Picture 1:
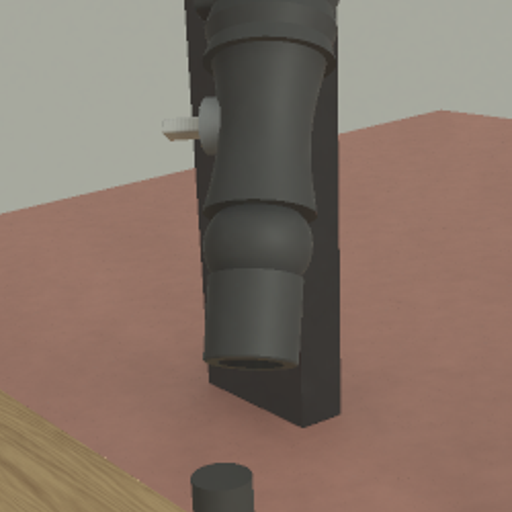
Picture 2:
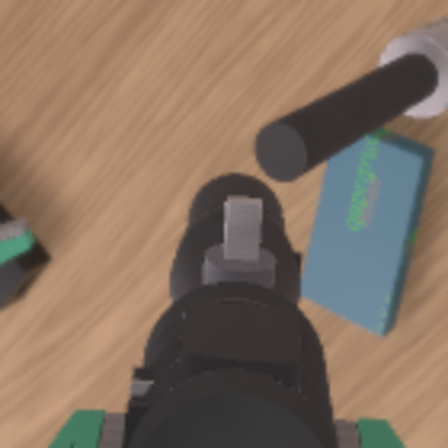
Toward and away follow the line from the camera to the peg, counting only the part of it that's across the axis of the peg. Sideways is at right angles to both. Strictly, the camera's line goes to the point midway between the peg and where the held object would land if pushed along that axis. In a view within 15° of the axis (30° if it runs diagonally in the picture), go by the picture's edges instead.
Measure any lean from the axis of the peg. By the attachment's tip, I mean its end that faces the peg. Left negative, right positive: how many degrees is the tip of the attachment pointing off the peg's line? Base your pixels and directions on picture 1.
-7°

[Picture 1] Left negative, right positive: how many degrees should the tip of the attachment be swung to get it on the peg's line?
7°

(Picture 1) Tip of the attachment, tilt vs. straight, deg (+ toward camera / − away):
29°

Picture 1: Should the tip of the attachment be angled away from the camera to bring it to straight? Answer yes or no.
yes

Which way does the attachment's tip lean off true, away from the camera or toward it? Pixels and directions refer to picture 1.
Toward

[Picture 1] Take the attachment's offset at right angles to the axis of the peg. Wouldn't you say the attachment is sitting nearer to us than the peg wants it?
No

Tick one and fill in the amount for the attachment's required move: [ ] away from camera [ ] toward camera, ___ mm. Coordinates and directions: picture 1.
Toward camera, 1 mm

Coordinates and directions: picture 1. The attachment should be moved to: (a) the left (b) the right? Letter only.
a
